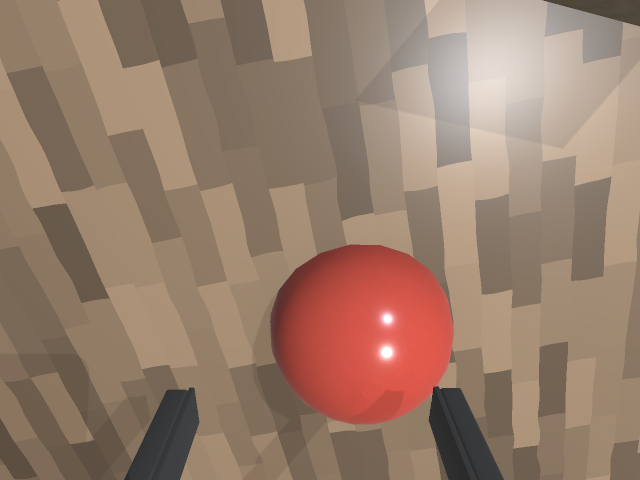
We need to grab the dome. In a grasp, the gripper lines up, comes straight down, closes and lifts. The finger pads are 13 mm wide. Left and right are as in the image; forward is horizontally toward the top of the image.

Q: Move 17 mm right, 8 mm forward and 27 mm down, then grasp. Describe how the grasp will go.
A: It slips out of the fingers as they lift.
